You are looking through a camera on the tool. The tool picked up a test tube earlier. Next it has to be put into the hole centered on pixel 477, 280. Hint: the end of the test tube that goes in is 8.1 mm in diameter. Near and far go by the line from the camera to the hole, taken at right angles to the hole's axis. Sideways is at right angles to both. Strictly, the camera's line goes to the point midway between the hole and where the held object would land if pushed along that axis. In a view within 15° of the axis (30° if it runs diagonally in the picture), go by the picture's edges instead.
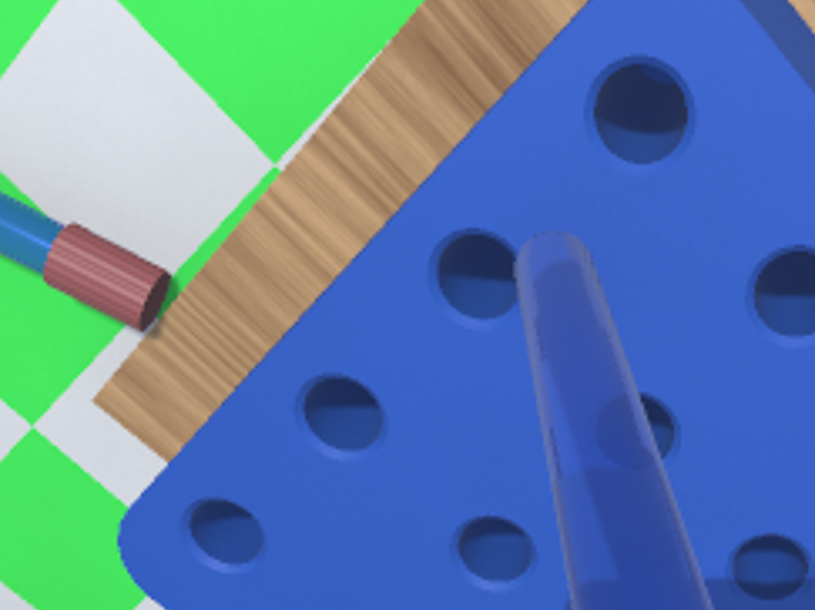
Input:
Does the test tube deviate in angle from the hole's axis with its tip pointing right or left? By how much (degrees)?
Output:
11° left
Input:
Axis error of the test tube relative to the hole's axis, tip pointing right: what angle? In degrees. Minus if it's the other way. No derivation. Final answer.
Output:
-11
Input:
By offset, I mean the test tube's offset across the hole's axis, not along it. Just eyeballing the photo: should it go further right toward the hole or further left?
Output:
It should go further left.
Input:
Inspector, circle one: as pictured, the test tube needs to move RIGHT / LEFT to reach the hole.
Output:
Left
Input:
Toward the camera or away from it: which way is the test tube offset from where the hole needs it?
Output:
Toward
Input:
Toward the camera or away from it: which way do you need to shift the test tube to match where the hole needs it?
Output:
Away
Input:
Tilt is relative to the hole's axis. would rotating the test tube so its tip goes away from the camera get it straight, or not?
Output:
no
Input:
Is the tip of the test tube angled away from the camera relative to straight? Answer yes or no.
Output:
yes
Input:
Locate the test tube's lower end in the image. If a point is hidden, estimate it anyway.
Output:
[553, 267]
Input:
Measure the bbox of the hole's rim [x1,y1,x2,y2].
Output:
[435, 237, 520, 322]
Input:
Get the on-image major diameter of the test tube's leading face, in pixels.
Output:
71
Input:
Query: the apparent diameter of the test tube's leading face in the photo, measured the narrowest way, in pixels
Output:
70
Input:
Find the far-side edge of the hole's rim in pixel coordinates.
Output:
[459, 316]
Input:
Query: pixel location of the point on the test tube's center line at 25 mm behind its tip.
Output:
[576, 357]
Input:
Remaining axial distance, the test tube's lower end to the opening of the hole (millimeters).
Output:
7.3 mm
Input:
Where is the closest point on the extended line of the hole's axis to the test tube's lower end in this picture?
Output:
[464, 303]
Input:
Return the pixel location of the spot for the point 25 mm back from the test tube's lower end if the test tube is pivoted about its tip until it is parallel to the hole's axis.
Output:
[511, 360]
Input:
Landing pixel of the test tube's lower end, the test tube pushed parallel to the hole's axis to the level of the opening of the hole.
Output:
[563, 245]
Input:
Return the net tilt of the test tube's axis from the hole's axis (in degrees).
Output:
13
